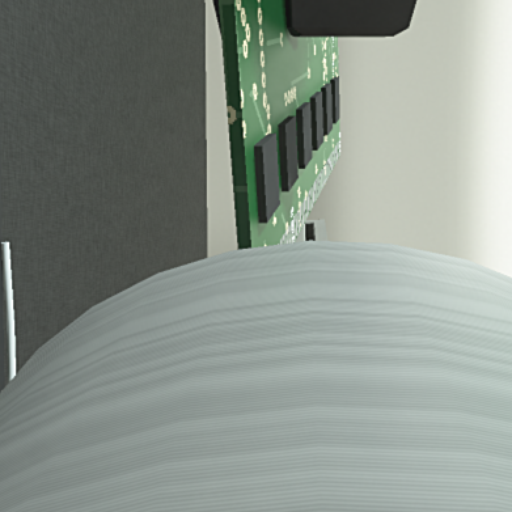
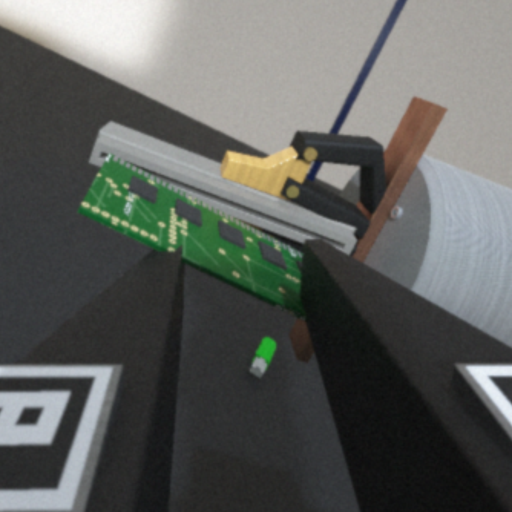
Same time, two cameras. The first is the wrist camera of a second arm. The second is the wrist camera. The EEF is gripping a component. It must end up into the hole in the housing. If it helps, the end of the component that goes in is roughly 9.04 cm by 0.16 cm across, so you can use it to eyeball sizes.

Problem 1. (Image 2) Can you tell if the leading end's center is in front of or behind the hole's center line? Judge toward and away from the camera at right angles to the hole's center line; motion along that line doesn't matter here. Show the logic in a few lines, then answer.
Image 2: leading end at [237, 221], hole at [225, 202]
Image 1: leading end at [308, 207], hole at [311, 271]
Let g be the gap along the axis, d the offset away from image 2's camera, and s the offset to the right in image 2
s ≈ 3.7 mm
In image 2 it looks 6.2 mm out along the axis: 0.38 g + 0.92 d - 0.03 s = 6.2
In image 1 it looks 11.2 mm out along the axis: 0.96 g - 0.11 d - 0.25 s = 11.2
Solving: g = 12.8 mm, d = 1.6 mm
So: Behind
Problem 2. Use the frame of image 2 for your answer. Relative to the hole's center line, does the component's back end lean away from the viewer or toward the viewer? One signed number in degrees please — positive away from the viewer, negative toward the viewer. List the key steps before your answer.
If it were straight, the component would be seen about 25° from end-on
It's seen about 28° from end-on
Its back end leans 28 - 25 = 3° away from the viewer, so its leading end points toward the viewer
So: 3
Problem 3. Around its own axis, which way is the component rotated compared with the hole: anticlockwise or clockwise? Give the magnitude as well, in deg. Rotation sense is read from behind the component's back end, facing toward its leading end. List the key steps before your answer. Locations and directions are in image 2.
Across its leading end, its midline runs from [115, 158] to [343, 277]
Matched to the hole, that would run from [105, 178] to [354, 260]
So it's rolled about 9° clockwise
So: 9° clockwise
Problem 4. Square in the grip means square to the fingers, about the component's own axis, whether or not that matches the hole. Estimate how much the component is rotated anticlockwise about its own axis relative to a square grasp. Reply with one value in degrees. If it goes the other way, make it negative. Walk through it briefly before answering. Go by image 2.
Across its leading end, its midline runs from [115, 158] to [343, 277]
Square in the fingers, that would run from [99, 224] to [368, 219]
So it's rolled about 30° clockwise
So: -30
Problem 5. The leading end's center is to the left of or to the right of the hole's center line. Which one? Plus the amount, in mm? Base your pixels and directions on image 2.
3.7 mm right
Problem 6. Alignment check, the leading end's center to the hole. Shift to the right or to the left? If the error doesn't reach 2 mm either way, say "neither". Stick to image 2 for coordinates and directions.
Left
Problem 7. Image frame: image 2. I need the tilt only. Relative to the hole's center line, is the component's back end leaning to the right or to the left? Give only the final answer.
Right
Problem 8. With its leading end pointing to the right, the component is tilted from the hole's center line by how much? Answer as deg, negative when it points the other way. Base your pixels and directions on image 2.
-5
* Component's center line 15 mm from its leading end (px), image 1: [305, 122]
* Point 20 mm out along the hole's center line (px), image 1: [306, 164]
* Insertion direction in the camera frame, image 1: [0.05, 0.97, 0.24]
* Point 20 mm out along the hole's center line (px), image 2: [225, 227]
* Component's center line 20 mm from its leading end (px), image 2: [245, 255]
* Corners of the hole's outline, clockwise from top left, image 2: [106, 154], [340, 243], [338, 247], [104, 159]
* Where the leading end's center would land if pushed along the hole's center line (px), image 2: [236, 206]
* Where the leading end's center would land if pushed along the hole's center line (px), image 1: [311, 277]
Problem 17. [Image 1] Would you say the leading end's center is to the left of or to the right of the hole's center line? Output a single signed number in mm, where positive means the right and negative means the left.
0.1
